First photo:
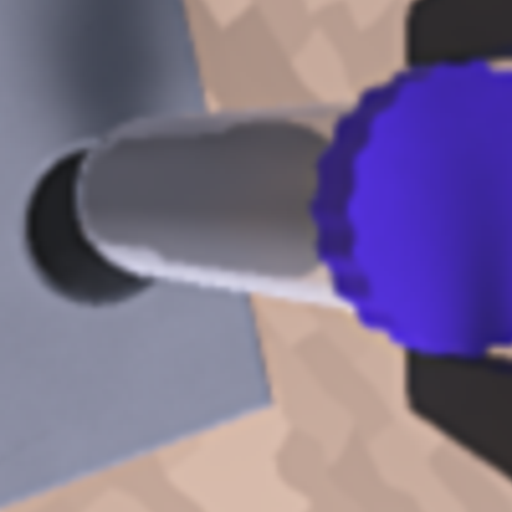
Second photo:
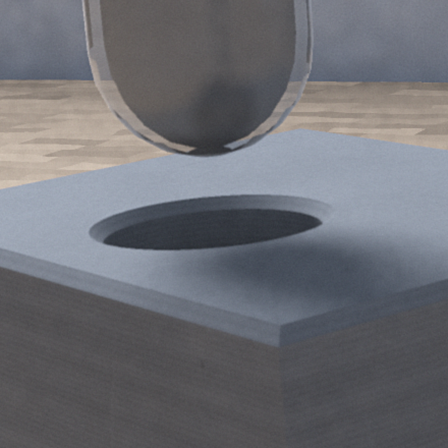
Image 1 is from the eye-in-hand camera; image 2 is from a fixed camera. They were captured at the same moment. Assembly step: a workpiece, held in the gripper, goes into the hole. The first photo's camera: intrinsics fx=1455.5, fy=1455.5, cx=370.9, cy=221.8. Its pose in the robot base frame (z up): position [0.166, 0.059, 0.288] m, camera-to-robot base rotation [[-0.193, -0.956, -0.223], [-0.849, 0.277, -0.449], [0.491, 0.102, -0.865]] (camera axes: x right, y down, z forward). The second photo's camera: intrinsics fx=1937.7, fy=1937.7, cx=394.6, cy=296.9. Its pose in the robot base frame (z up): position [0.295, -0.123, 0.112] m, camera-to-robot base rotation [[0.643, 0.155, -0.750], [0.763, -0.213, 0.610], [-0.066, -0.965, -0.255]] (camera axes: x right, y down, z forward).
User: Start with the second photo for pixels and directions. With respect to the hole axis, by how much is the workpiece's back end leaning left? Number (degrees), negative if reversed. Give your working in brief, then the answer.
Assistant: Leading end at (210, 151)
10 mm back along its center line: (202, 57)
If it were straight, that would be at (201, 56)
The difference has a component of 0.7 px right
At about 9.71 px/mm, that's 0.7 / 9.71 = 0.1 mm
Its back end leans asin(0.1 / 10) = 1° that way, so its leading end points left
=> -1

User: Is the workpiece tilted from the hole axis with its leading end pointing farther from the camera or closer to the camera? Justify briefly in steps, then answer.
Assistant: If it were straight, the workpiece would be seen about 80° from end-on
It's seen about 76° from end-on
Its back end leans 80 - 76 = 4° closer to the camera, so its leading end points farther from the camera
=> farther

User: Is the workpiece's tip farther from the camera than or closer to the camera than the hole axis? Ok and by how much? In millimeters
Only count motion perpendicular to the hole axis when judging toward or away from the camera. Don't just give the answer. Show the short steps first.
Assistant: The second photo: leading end at (210, 151), hole at (212, 220)
The first photo: leading end at (129, 194), hole at (102, 222)
Let g be the gap along the axis, d the offset away from the second photo's camera, and s the offset to the right in the second photo
s ≈ 0.4 mm
In the second photo it looks 7.3 mm out along the axis: 0.98 g + 0.21 d = 7.3
In the first photo it looks -5.3 mm across the axis (down is positive): 1.0 d - 0.02 s = -5.3
Solving: g = 8.6 mm, d = -5.3 mm
=> closer, 5.3 mm

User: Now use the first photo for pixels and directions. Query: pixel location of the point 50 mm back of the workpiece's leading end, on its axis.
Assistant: (275, 200)

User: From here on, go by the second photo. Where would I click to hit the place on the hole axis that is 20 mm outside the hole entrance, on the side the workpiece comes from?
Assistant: (195, 36)

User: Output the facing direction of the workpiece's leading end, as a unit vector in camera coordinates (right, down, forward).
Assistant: [0.05, 0.95, 0.32]

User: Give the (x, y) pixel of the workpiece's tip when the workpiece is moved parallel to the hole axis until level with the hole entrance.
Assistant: (217, 230)

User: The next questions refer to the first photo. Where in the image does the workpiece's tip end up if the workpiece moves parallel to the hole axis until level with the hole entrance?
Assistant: (110, 189)
